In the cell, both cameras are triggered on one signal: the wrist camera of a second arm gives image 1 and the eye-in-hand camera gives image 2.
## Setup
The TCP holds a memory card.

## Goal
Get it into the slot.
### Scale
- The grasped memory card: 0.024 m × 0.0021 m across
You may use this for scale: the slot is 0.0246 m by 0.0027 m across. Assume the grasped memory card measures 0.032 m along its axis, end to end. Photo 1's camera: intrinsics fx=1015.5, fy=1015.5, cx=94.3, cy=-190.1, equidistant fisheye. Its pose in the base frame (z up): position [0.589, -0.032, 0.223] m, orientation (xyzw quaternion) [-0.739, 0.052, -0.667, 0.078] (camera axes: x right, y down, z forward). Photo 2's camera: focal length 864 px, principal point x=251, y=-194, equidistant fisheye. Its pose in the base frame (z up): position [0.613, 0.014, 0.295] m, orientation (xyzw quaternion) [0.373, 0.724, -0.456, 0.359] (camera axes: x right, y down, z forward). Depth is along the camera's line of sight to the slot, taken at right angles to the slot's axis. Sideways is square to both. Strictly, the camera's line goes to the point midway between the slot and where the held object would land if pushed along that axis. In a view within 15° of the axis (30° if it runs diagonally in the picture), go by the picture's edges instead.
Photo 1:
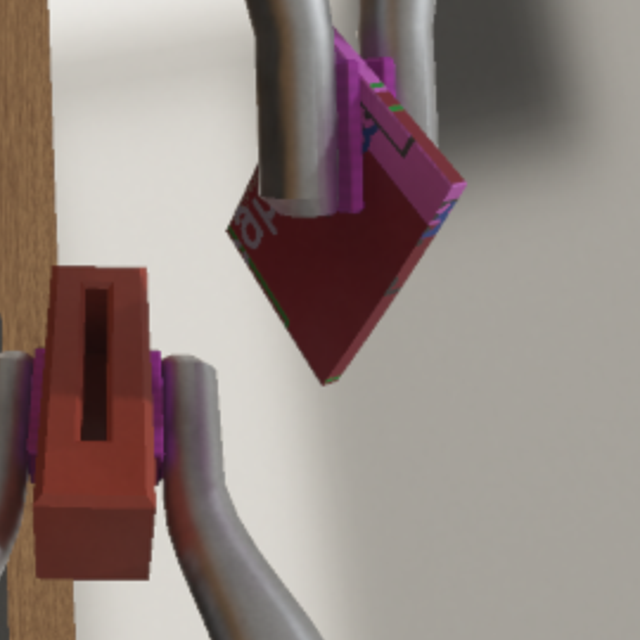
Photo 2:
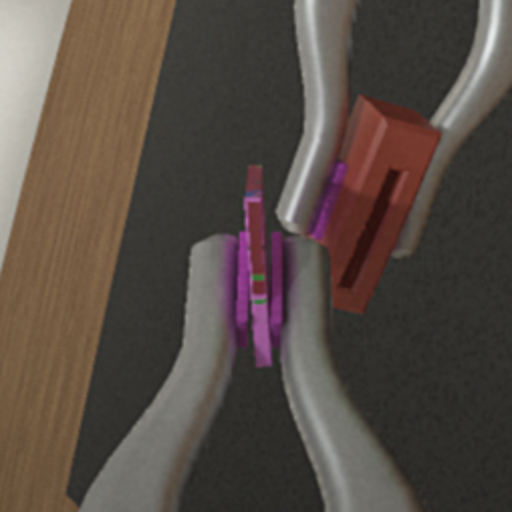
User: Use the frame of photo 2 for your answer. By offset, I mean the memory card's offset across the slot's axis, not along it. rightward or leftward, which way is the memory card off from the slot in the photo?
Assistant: leftward
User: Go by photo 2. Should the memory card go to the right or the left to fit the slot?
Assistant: It should go to the right.
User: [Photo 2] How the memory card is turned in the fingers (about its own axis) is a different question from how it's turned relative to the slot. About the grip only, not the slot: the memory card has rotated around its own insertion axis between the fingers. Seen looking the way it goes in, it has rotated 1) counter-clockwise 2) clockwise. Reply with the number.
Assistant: 1
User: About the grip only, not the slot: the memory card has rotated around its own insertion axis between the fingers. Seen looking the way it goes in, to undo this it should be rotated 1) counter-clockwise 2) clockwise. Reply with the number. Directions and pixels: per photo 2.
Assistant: 2
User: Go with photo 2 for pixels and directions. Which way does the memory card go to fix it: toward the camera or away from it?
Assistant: Away from the camera, 12 mm.
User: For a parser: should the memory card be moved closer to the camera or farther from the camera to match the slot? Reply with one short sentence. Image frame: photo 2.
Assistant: It should be moved farther from the camera.
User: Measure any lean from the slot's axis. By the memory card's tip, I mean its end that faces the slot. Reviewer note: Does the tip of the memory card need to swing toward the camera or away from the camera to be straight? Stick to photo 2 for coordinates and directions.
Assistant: The tip needs to swing 15° toward the camera.
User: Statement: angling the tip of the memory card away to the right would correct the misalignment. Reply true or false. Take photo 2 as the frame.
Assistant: false
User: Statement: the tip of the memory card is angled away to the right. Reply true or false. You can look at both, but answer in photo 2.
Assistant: true
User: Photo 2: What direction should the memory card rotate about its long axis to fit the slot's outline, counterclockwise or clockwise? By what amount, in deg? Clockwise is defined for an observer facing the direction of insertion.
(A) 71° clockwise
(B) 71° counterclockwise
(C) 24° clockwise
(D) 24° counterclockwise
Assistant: C
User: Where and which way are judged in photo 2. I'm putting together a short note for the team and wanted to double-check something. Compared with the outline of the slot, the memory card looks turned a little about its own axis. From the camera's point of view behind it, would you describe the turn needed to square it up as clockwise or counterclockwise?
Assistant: Clockwise
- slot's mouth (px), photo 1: x=95, y=355
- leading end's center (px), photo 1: x=278, y=304
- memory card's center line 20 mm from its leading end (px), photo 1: x=344, y=186
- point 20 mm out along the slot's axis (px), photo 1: x=97, y=223
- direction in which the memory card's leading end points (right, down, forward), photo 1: [-0.23, 0.89, 0.40]
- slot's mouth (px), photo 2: x=371, y=232
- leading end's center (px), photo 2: x=259, y=233
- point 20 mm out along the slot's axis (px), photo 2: x=407, y=281
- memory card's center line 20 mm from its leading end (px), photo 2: x=259, y=263
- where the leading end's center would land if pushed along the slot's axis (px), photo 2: x=255, y=223
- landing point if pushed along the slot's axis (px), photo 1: x=274, y=330
